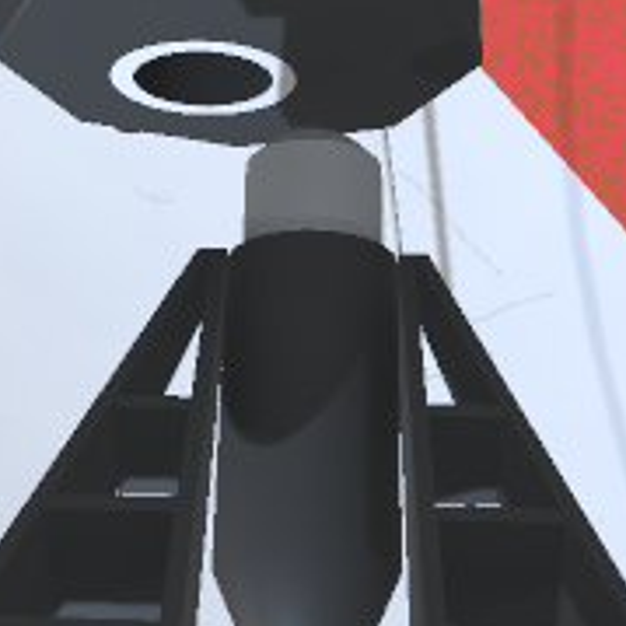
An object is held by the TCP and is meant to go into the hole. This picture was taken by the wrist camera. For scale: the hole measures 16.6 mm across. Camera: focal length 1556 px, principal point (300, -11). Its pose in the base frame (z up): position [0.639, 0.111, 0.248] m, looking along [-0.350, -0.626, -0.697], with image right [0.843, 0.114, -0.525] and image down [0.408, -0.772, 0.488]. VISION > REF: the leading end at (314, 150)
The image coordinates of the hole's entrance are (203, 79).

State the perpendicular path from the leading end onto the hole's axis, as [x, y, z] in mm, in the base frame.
[-11.0, -0.2, 7.4]
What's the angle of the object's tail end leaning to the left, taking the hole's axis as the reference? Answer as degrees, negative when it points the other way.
1
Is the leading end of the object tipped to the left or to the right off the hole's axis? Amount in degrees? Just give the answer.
right, 1°
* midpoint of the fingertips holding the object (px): (312, 275)
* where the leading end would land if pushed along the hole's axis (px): (314, 84)
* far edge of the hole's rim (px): (204, 105)
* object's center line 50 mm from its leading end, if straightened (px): (312, 609)
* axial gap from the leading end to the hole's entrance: 8.4 mm
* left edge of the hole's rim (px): (133, 78)
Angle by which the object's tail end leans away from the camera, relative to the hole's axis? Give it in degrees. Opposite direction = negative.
-5
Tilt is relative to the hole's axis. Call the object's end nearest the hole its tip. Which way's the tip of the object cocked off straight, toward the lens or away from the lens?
Away
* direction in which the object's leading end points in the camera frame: [0.02, -0.85, 0.53]
